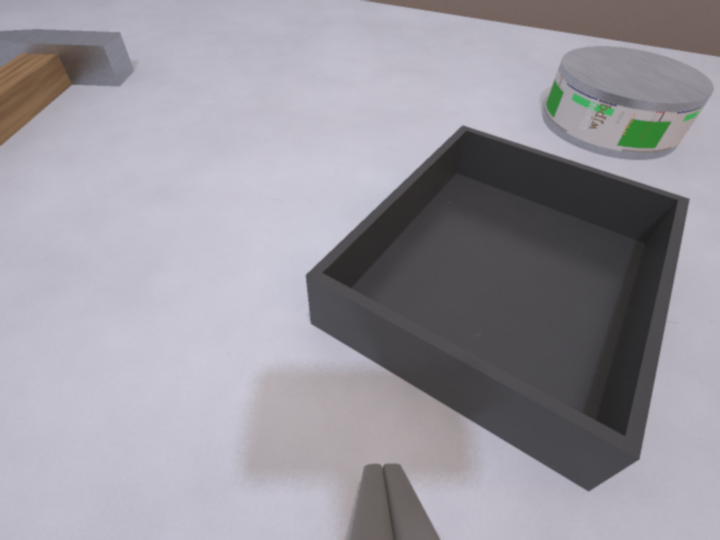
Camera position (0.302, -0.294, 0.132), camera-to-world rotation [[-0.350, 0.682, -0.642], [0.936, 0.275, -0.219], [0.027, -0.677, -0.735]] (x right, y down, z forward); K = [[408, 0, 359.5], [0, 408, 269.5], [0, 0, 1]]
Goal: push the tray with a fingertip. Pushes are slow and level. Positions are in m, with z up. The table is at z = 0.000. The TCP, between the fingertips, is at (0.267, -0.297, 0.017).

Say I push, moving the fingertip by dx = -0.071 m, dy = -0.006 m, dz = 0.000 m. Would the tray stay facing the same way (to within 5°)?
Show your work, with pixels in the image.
The push goes from (382, 472) to (425, 279).
In the image, it goes mostly up.
The center of mass is at (504, 267). Projected to the push's height, it's at (510, 254).
The push's line passes left of the center of mass.
Pushing up, left of the center of mass, turns it clockwise.
Answer: No.

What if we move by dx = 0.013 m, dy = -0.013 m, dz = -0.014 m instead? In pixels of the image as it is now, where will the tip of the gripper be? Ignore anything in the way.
(317, 516)
